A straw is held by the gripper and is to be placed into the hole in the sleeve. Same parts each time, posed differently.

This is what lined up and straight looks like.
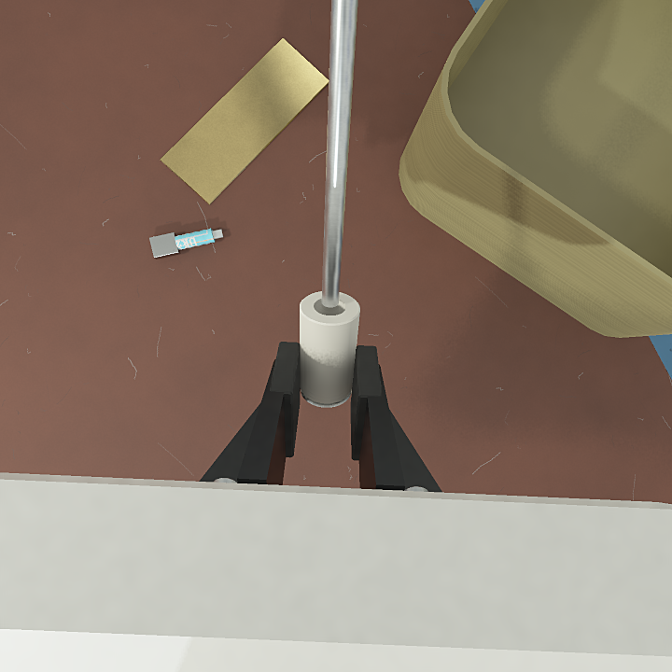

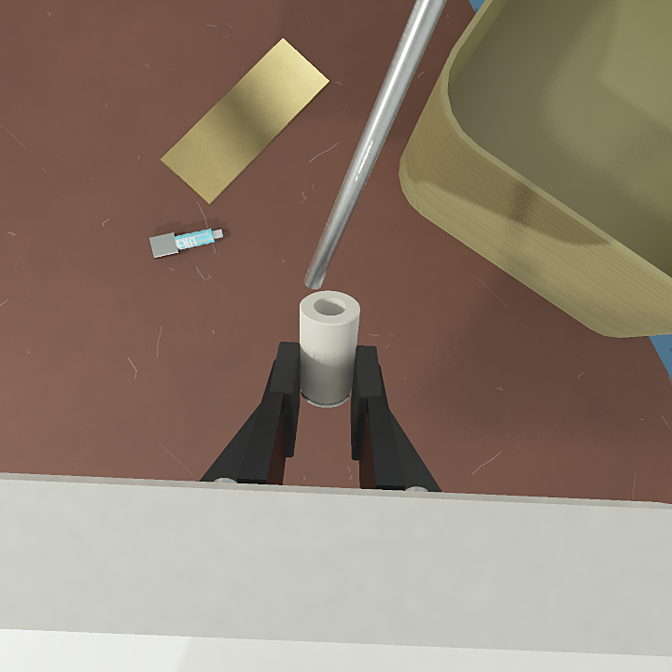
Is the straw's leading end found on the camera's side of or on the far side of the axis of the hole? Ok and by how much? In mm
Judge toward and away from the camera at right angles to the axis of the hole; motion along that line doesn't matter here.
0.9 mm to the camera's side
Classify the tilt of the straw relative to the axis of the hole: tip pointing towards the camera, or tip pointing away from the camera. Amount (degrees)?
5° away
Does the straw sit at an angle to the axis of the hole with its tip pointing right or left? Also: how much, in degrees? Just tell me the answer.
18° left
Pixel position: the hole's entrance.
(329, 306)

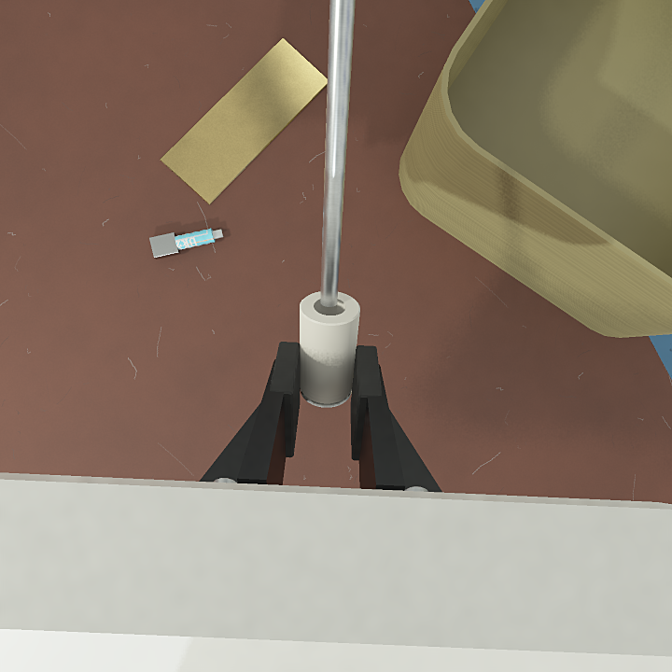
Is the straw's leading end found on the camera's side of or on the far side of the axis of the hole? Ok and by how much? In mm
1.5 mm to the far side
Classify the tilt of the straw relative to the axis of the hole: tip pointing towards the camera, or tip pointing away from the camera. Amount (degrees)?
2° towards
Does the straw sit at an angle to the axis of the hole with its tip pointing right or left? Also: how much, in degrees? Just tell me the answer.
0°
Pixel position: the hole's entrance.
(329, 306)

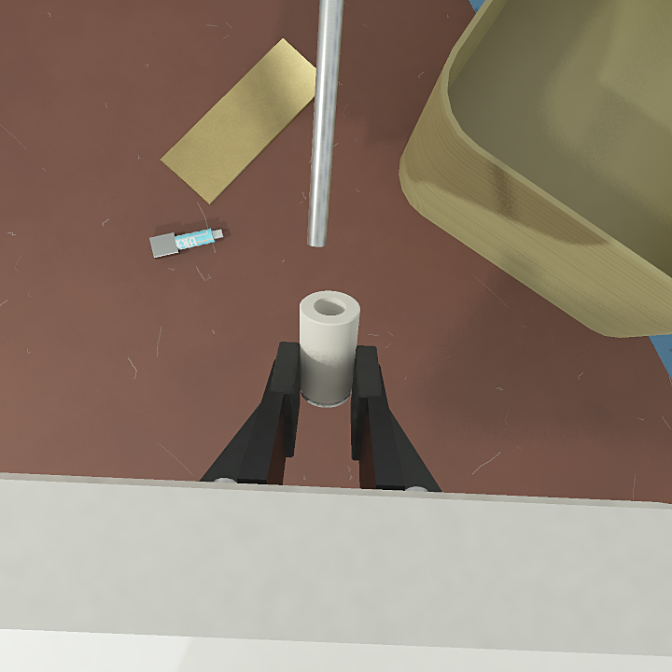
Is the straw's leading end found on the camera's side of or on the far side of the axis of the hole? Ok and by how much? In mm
0.2 mm to the far side
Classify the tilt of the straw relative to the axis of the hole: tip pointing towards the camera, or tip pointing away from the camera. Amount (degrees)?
11° towards
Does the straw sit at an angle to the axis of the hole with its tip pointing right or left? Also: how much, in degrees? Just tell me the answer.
2° left
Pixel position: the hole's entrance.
(329, 306)

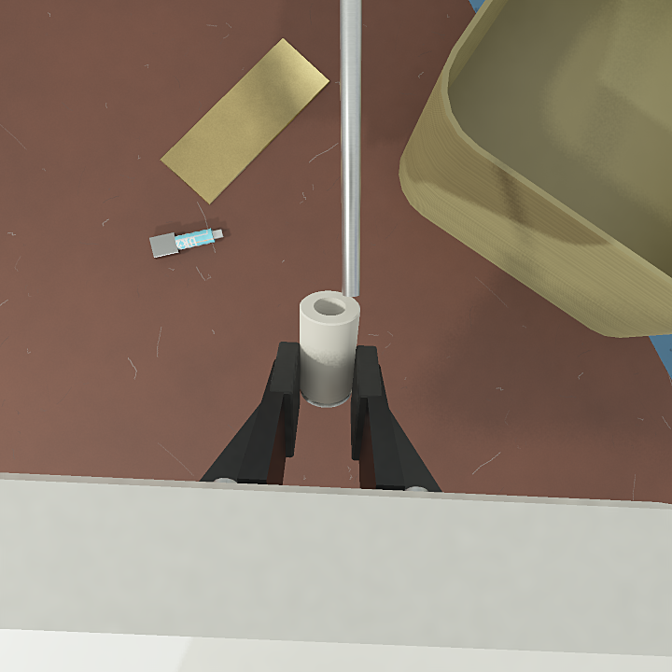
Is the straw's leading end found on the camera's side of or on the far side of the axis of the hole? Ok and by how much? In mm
0.9 mm to the camera's side
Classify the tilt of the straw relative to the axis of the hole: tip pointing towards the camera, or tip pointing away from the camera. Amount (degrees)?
18° towards
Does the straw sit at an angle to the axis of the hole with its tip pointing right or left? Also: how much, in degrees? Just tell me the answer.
4° right
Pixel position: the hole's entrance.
(329, 306)

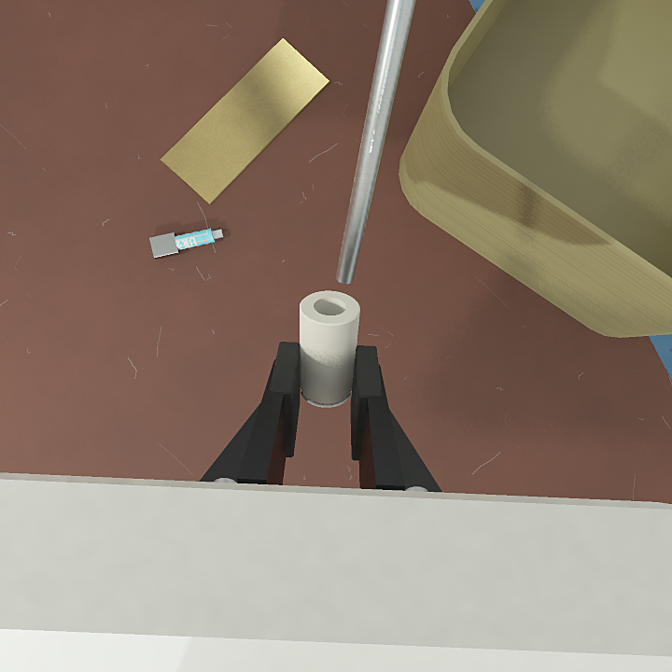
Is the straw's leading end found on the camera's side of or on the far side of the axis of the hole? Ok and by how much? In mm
0.6 mm to the camera's side
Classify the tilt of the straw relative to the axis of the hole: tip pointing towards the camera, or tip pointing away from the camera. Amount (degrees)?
3° away
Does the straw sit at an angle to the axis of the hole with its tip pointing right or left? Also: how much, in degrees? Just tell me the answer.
6° left
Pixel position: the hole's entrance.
(329, 306)

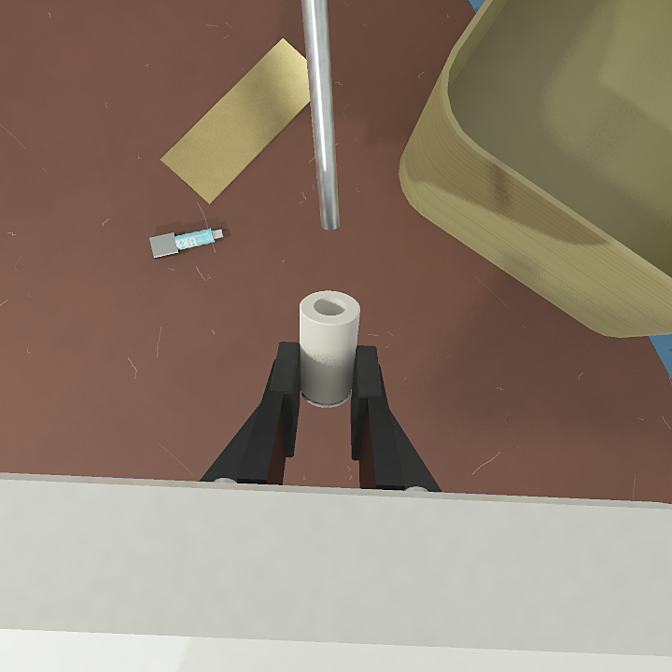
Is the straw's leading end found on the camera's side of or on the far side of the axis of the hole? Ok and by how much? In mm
6.5 mm to the far side
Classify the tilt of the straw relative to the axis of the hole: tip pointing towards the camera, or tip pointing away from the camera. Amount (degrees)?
5° away
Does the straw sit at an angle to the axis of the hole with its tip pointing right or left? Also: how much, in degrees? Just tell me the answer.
6° right
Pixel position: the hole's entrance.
(329, 306)

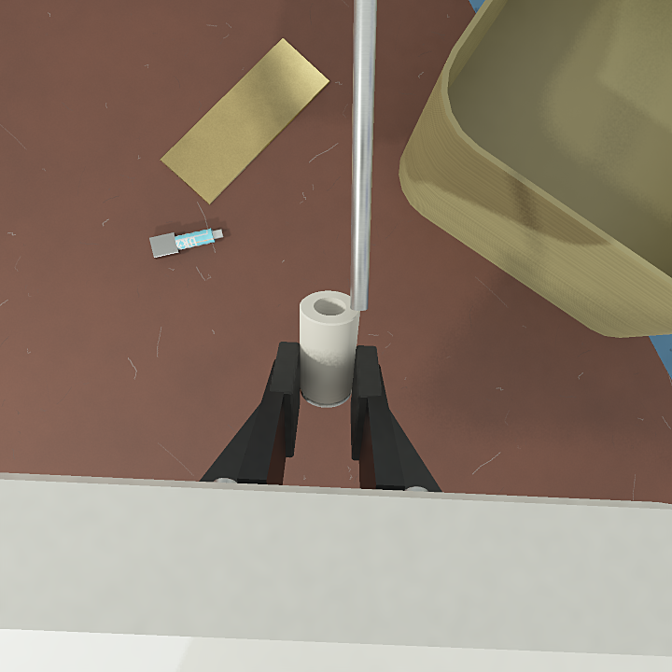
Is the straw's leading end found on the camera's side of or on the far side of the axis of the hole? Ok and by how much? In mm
4.3 mm to the camera's side
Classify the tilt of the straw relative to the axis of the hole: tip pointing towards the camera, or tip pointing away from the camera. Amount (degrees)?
16° towards
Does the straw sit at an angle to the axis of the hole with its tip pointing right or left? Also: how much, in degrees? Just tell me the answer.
4° right
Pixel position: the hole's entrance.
(329, 306)
